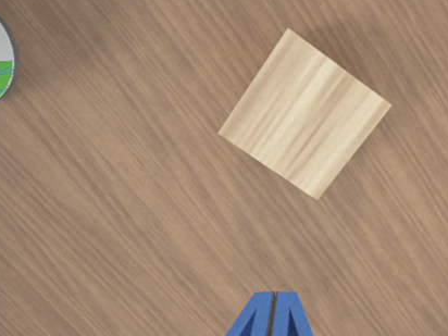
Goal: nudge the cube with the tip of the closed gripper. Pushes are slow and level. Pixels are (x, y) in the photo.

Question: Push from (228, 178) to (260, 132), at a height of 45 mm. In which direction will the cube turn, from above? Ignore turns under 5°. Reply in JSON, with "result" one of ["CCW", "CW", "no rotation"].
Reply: {"result": "CW"}
